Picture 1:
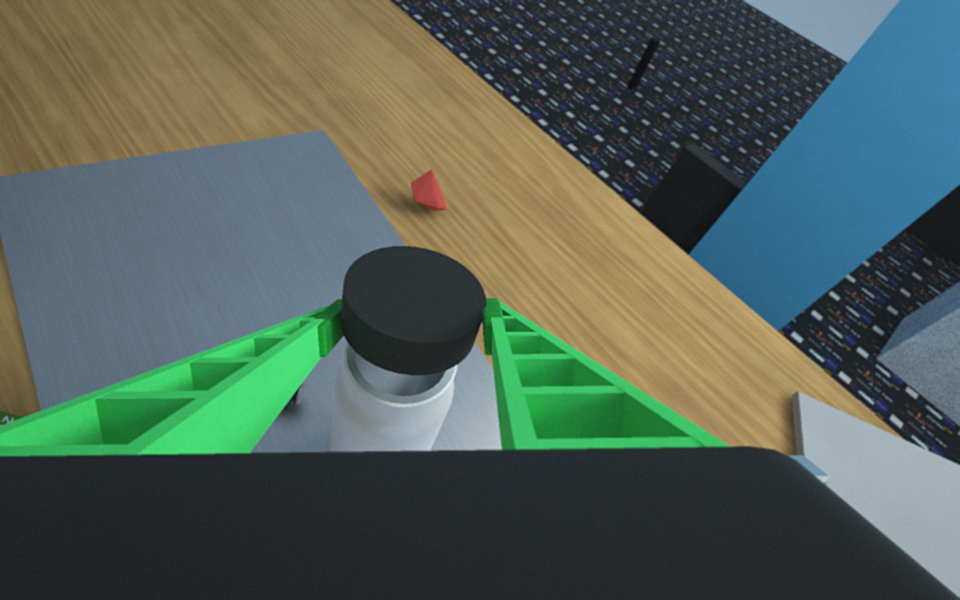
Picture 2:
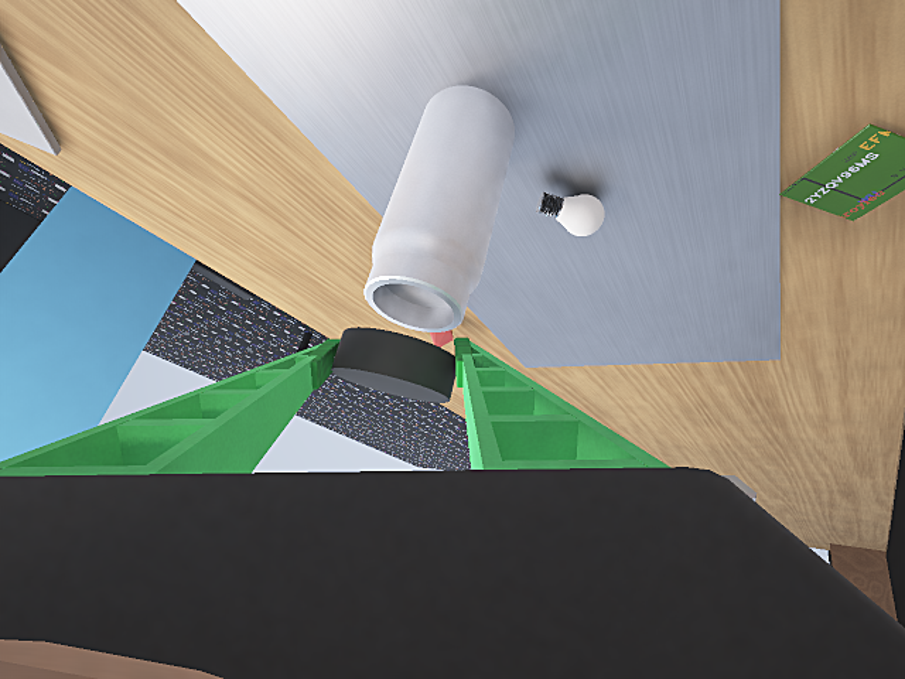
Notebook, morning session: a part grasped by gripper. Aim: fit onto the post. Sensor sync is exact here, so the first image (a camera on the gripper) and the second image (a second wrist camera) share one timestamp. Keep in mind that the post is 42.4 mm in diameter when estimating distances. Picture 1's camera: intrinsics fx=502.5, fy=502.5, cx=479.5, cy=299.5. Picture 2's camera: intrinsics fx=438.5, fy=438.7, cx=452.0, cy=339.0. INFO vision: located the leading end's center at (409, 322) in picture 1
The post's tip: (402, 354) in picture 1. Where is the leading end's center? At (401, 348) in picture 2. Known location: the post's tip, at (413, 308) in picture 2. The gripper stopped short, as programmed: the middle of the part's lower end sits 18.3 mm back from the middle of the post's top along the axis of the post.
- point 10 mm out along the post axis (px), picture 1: (406, 339)
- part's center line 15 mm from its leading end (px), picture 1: (417, 290)
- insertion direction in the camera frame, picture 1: [-0.25, 0.61, 0.75]
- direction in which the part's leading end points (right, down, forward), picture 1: [-0.25, 0.73, 0.64]
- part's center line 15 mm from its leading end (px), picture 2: (391, 385)
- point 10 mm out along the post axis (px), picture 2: (406, 329)
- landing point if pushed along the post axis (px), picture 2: (413, 309)
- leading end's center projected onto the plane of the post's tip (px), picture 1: (403, 350)

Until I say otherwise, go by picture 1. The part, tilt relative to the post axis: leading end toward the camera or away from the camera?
toward

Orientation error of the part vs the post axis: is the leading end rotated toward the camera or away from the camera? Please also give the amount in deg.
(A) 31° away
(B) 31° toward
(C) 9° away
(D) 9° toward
D

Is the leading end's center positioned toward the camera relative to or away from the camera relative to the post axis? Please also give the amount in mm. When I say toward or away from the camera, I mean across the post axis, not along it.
away, 2 mm

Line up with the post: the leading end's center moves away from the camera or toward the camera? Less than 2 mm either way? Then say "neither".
neither
